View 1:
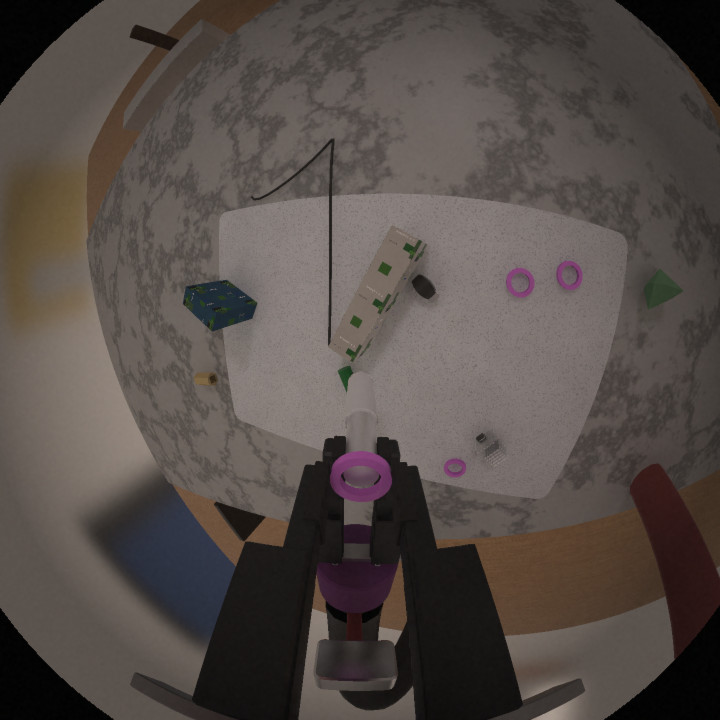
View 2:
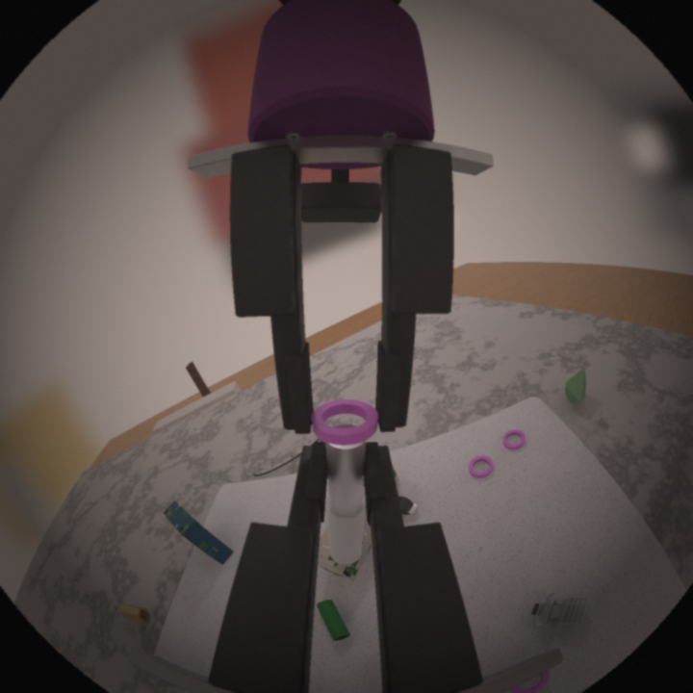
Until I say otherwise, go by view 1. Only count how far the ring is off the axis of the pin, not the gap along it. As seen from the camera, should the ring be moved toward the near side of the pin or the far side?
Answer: far
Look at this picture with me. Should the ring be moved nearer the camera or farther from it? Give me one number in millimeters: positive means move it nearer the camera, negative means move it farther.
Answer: -3.6 mm
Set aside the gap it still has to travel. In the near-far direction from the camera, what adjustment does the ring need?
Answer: Move it farther from the camera.
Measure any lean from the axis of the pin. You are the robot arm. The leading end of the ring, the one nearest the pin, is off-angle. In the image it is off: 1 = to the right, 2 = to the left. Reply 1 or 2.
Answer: 1
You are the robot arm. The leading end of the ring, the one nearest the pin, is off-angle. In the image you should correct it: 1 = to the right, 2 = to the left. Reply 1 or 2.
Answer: 2
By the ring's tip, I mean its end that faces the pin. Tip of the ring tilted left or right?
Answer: Right
